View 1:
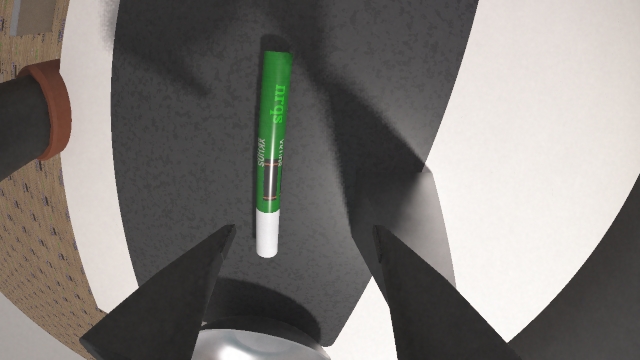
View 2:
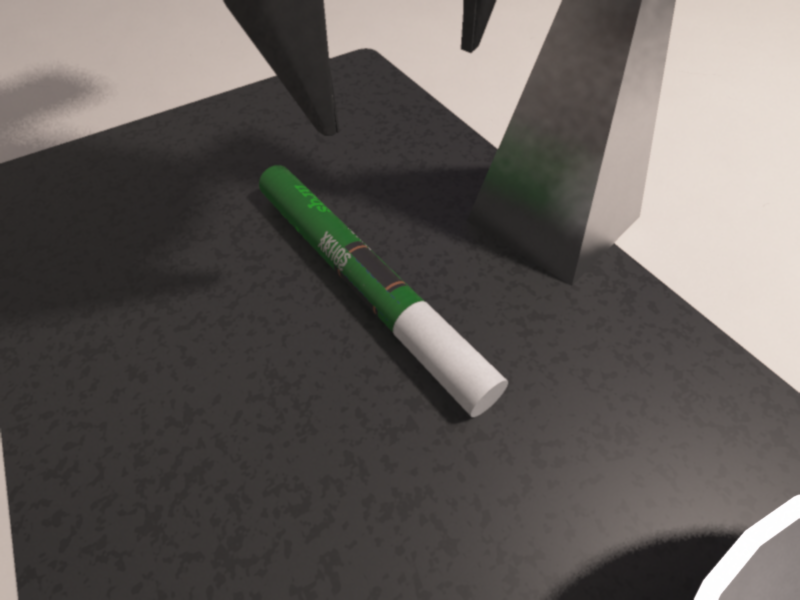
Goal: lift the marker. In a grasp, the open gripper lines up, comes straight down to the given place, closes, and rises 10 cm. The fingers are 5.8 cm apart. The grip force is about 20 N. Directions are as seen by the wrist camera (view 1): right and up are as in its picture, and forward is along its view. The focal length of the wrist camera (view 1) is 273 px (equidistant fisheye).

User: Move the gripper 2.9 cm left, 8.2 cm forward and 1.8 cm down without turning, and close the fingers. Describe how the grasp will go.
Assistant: It's held firmly, and lifts cleanly.

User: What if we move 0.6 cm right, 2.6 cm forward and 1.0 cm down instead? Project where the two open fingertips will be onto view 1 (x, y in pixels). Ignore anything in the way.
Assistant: [263, 237] and [374, 237]

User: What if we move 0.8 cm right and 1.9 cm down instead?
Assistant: [256, 270] and [390, 270]

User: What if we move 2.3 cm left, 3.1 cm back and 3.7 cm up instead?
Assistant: [149, 133] and [317, 124]

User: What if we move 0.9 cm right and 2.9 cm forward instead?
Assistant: [268, 218] and [379, 218]

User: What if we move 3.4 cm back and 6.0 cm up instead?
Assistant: [209, 59] and [390, 52]

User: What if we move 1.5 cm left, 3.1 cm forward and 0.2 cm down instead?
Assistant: [226, 220] and [332, 221]

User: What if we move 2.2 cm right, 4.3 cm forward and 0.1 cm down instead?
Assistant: [294, 218] and [394, 217]

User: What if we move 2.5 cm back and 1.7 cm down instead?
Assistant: [218, 286] and [384, 289]
